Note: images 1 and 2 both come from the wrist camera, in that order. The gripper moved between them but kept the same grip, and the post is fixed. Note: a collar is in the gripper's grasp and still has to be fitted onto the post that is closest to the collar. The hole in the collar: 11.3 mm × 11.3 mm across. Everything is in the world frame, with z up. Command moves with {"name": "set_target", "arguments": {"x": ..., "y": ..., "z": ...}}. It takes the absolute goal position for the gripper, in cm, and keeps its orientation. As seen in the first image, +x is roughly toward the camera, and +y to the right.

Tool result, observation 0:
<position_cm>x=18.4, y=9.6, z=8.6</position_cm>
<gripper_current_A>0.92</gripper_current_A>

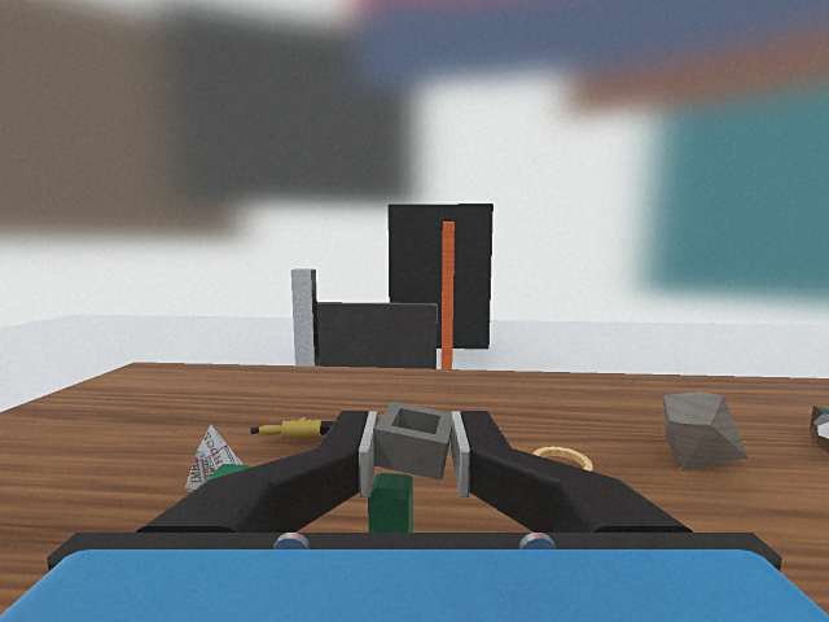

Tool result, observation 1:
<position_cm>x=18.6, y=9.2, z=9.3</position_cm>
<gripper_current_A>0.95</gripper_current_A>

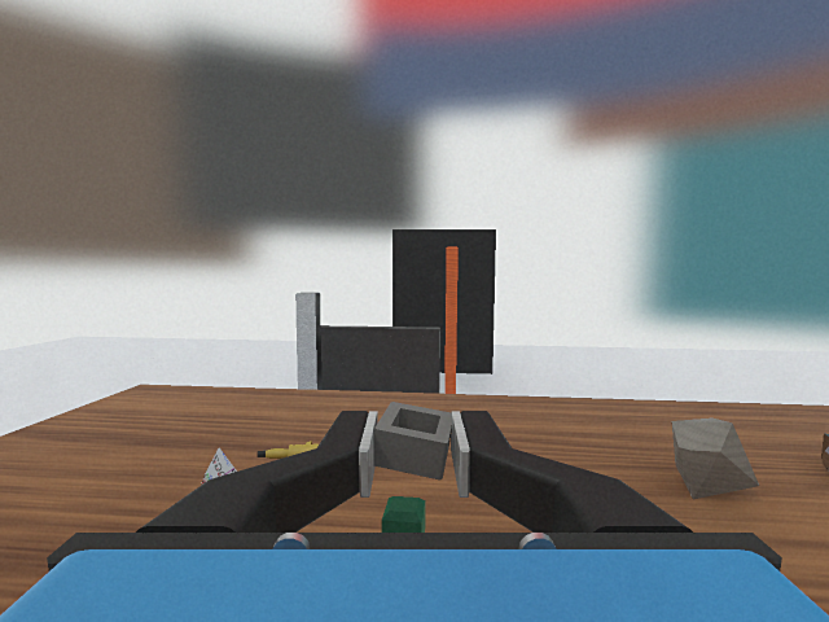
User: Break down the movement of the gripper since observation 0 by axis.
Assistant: x=0.2, y=-0.4, z=0.7
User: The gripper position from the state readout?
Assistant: x=18.6, y=9.2, z=9.3
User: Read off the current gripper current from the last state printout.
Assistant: 0.95 A
